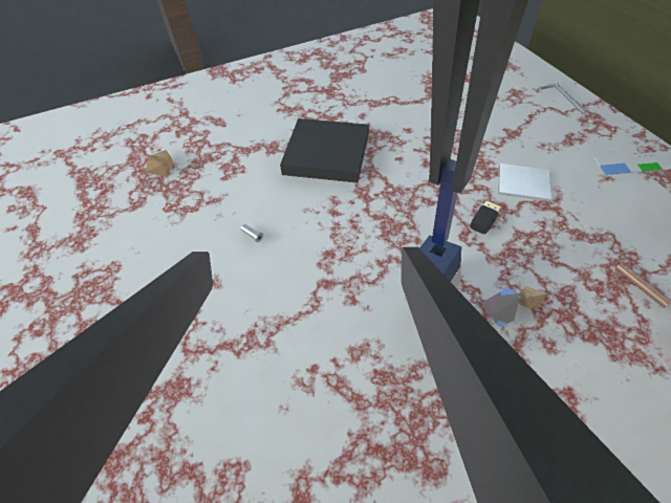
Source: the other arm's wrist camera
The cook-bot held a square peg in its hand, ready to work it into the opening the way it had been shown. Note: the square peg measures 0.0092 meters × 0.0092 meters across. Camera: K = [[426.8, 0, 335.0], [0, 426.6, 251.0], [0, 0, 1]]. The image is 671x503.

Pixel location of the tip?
[439, 240]
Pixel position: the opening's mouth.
[438, 249]
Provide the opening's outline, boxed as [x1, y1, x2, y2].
[429, 243, 447, 256]
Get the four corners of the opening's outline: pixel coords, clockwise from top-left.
[435, 243], [447, 247], [441, 256], [429, 252]
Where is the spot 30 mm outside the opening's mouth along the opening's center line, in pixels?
[438, 221]
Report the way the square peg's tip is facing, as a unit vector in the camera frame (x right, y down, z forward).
[0.08, 0.61, 0.79]
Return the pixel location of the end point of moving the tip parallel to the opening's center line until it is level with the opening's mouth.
[439, 250]
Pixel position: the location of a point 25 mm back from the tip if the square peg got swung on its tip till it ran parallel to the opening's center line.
[439, 214]
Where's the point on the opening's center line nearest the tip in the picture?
[438, 239]
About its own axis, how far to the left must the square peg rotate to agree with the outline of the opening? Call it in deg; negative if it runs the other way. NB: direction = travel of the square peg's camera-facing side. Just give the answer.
2.2
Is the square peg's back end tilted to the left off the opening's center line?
No
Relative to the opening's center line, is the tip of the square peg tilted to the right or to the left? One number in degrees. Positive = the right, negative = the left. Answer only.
-6.4
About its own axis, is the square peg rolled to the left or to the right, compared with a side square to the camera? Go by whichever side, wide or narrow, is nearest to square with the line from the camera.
Left
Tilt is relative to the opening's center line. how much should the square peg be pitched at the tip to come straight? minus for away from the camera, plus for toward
+4.3°
